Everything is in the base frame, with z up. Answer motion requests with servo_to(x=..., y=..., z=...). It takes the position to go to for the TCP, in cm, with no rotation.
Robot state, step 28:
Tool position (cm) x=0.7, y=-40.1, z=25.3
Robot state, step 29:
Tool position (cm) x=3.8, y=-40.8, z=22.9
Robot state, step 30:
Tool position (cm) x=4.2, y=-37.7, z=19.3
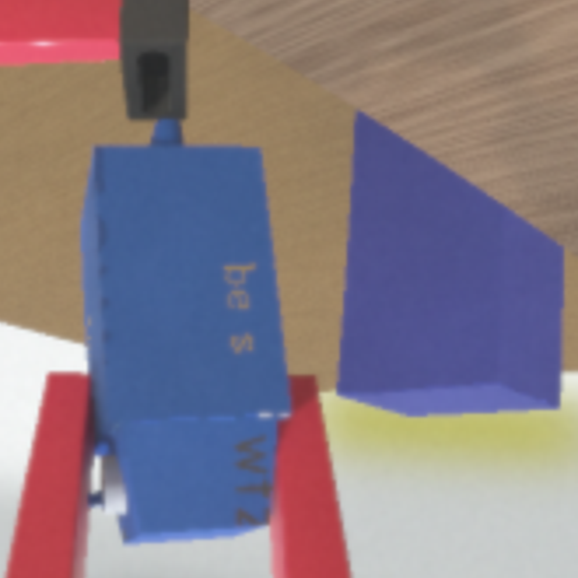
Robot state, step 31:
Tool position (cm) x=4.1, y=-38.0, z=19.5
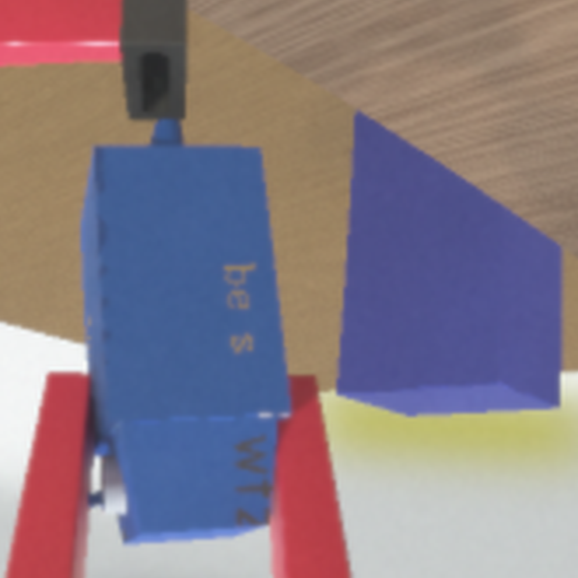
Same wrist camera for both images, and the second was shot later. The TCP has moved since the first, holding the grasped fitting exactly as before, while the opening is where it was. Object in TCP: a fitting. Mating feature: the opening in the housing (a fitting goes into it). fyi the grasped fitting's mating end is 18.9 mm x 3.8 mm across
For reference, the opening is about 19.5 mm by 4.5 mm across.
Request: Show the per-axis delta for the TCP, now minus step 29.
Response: x=0.3, y=2.8, z=-3.4
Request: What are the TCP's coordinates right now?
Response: x=4.1, y=-38.0, z=19.5
